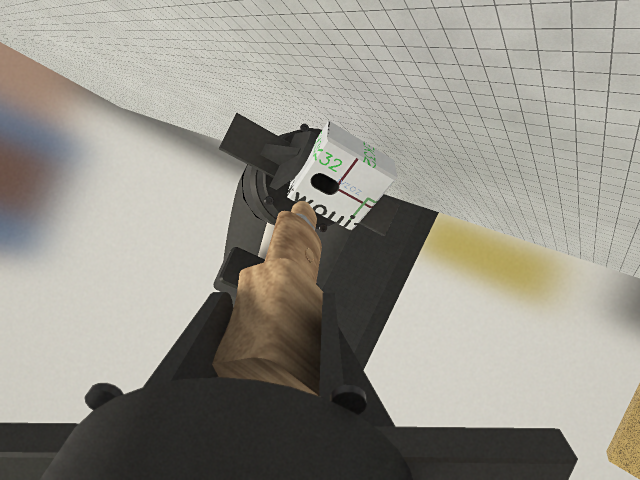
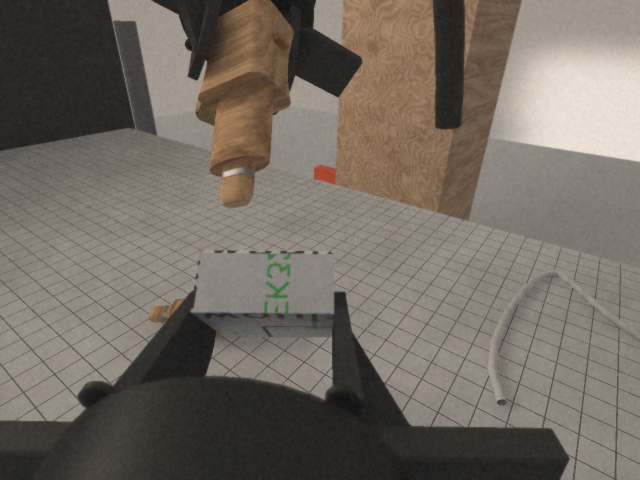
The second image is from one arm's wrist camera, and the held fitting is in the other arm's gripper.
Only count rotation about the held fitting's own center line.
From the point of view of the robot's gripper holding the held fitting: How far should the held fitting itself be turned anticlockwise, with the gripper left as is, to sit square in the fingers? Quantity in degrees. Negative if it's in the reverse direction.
-29

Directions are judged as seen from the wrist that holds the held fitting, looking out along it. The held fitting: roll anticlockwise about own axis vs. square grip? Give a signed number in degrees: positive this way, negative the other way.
29

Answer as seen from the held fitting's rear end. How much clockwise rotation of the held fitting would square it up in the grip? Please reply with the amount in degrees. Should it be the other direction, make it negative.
29
